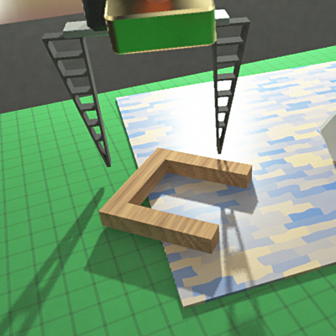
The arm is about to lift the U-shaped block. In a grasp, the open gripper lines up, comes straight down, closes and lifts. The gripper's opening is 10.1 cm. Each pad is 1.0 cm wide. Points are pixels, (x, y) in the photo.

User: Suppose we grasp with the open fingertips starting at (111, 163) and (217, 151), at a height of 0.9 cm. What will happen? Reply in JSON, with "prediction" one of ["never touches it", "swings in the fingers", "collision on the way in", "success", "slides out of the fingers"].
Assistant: {"prediction": "slides out of the fingers"}
